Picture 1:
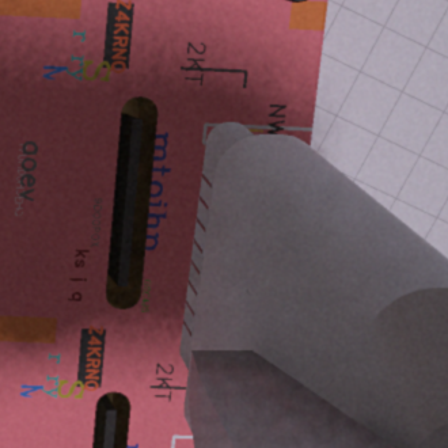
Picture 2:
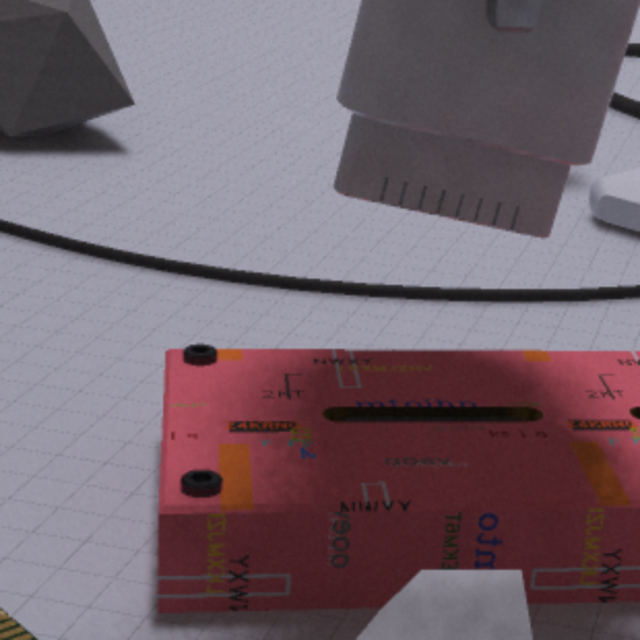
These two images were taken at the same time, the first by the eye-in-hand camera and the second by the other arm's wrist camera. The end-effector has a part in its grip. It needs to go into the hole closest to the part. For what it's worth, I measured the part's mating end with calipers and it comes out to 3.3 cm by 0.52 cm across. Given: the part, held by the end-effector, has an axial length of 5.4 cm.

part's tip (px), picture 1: [212, 249]
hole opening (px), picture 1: [131, 205]
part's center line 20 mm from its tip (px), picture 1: [270, 329]
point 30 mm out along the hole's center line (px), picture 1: [189, 248]
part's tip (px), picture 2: [442, 213]
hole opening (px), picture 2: [433, 414]
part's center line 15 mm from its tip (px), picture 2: [470, 114]
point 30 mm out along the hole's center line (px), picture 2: [446, 223]
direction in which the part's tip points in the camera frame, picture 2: [-0.27, 0.92, 0.30]
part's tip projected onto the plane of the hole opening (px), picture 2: [430, 407]
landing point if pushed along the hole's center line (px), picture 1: [148, 204]
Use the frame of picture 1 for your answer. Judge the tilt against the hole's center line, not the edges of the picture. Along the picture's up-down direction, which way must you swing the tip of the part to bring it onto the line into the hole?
Downward
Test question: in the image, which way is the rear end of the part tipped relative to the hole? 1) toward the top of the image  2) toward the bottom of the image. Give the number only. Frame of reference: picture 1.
2
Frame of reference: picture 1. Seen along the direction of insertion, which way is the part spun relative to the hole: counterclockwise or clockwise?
It's spun counterclockwise.
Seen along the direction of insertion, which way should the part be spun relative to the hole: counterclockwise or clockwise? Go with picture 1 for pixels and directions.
It should be spun clockwise.
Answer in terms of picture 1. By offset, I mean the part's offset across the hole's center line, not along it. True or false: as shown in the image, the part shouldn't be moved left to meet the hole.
False
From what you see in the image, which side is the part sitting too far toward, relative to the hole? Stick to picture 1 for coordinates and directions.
The right
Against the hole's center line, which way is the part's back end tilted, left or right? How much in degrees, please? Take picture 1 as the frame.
0 deg
